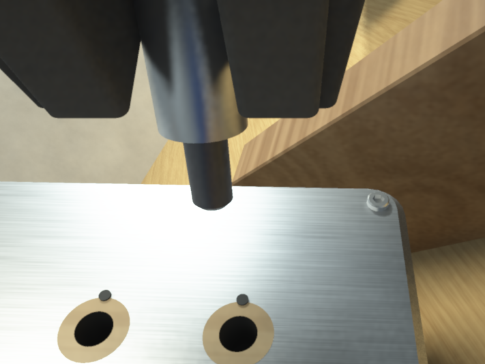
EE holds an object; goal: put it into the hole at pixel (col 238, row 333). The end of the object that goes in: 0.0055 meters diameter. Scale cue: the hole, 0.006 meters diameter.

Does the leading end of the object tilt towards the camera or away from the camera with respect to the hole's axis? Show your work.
If it were straight, the object would be seen about 43° from end-on
It's seen about 59° from end-on
Its tail end leans 59 - 43 = 16° away from the camera, so its leading end points towards the camera
Answer: Towards
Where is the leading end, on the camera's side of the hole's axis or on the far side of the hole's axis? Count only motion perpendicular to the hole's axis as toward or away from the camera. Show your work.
Leading end at (213, 203), hole at (238, 333)
Gap along the axis ≈ 18.5 mm
Pushed straight in, it lands at (231, 275)
Its miss has a component of 57.9 px away from the camera
Scale that way ≈ 5.39 px/mm
Offset = 57.9 / 5.39 = 10.7 mm
Answer: Far side
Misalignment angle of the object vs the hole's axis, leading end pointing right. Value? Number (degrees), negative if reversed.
-6
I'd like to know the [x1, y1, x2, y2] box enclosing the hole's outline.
[218, 316, 257, 352]
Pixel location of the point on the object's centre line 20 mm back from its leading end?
(193, 45)
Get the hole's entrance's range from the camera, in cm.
6.8 cm
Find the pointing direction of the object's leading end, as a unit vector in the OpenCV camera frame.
[0.00, 0.82, 0.58]
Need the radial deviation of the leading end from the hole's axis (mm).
10.8 mm
